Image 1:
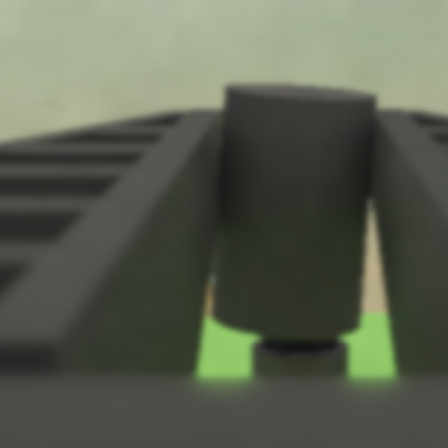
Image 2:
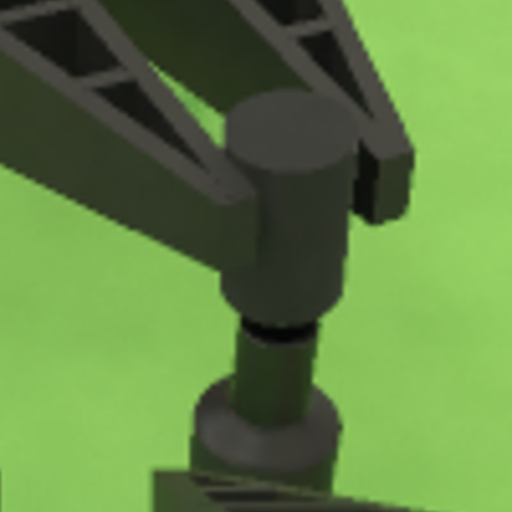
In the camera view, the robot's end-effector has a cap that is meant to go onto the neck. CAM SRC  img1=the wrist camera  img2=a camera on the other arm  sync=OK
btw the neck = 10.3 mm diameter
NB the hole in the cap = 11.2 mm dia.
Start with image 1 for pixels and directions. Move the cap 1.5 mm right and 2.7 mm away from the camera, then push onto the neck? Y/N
No. Swing the cap's top 4° left, pivoting on its lower end. Then make that move, and push it straight on.

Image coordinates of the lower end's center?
[285, 321]

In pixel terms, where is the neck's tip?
[300, 344]

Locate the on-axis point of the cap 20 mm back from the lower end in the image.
[299, 124]

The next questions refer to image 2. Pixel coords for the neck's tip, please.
[279, 319]

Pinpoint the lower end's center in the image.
[281, 285]

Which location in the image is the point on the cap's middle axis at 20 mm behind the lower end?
[288, 153]

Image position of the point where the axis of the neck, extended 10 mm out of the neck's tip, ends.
[287, 256]

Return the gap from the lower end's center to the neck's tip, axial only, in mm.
3.0 mm

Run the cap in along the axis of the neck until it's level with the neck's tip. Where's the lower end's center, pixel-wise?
[279, 303]

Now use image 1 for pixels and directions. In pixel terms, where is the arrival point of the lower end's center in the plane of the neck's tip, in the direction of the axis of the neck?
[285, 350]

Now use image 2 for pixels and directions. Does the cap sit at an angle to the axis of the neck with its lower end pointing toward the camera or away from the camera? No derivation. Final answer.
Away

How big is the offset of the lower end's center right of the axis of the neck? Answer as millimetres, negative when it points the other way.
-0.3
